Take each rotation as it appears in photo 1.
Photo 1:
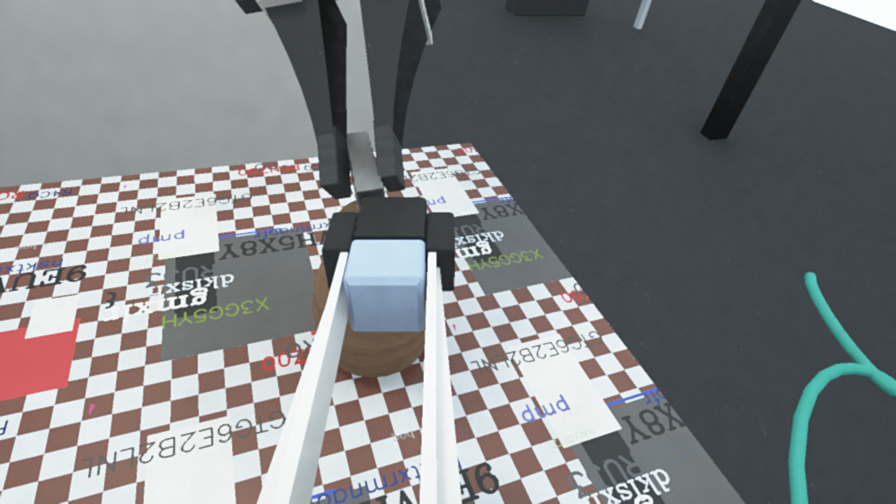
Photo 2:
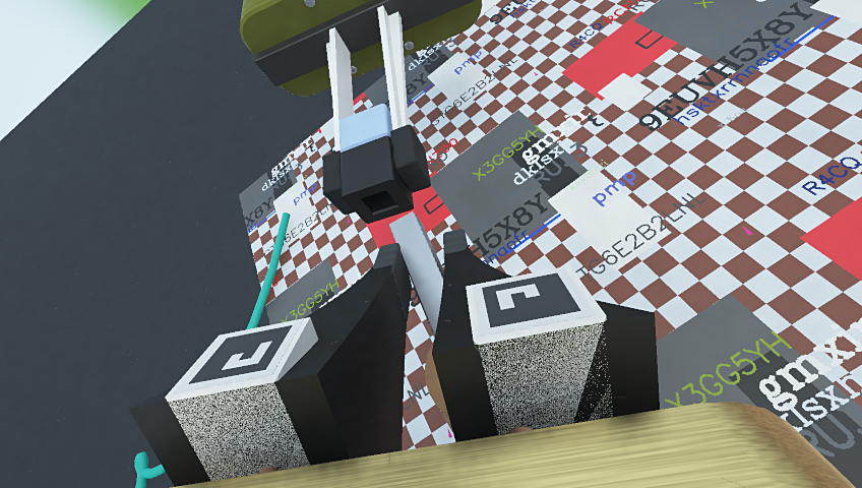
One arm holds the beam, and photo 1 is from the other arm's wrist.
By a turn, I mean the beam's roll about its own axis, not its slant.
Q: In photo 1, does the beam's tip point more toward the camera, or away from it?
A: Toward
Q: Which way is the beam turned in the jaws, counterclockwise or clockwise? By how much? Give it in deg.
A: Clockwise, 9°
